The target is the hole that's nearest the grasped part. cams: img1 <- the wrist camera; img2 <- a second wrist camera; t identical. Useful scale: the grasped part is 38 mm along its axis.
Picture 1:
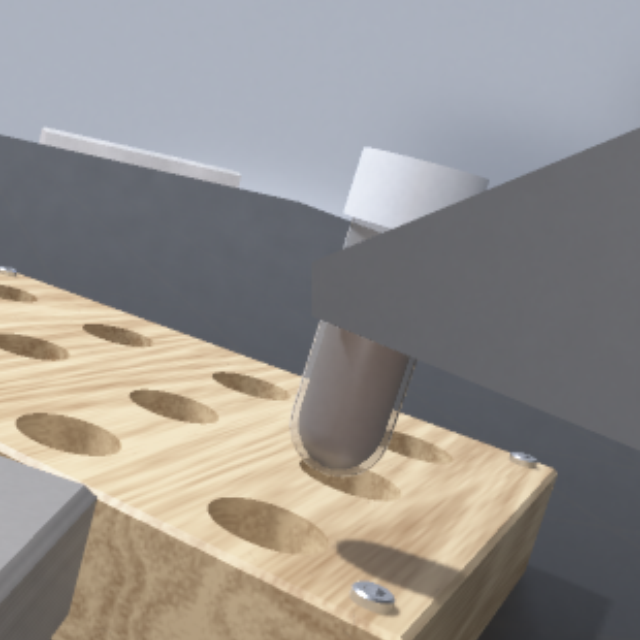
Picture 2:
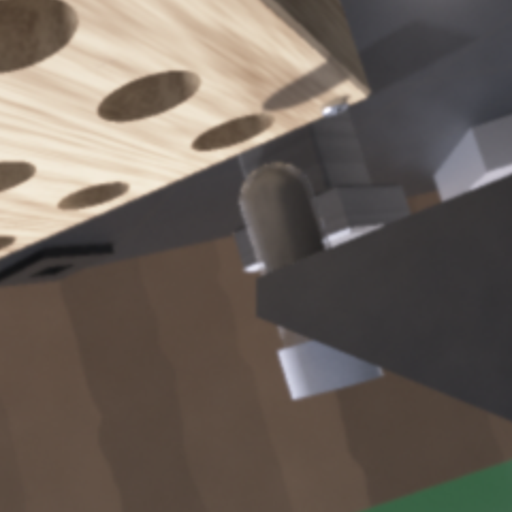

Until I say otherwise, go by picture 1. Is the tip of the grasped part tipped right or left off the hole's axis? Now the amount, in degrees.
2 degrees left
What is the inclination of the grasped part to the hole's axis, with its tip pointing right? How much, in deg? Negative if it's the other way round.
-2
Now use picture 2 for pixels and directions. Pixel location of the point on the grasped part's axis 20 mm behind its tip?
(302, 278)
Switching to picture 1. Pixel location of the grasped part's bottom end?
(325, 471)
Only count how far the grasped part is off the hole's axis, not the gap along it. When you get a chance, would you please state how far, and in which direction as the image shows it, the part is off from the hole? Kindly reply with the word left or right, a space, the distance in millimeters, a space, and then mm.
right 4.8 mm
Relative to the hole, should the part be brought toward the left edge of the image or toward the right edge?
It should be brought toward the left edge.
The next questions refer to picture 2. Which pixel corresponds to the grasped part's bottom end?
(265, 166)
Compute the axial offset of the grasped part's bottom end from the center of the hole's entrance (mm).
8.4
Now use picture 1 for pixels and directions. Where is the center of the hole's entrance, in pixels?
(267, 524)
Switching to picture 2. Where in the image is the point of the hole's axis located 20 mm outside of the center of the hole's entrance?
(265, 240)
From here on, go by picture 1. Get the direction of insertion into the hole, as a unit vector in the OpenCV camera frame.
[-0.23, 0.96, 0.18]
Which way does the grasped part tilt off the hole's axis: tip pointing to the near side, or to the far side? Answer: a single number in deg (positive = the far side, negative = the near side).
-1
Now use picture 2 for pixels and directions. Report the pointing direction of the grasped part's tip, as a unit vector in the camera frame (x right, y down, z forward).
[-0.26, -0.95, 0.17]
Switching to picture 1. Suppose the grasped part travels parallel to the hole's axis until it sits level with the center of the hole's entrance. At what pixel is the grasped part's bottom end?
(306, 535)
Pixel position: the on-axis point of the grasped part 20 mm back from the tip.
(376, 314)
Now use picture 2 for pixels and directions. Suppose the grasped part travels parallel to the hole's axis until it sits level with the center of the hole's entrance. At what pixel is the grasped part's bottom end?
(251, 120)
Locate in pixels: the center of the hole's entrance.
(232, 133)
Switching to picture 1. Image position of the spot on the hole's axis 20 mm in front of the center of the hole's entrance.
(311, 370)
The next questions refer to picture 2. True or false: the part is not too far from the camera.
True
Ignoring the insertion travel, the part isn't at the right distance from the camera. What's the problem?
It's too close to the camera.
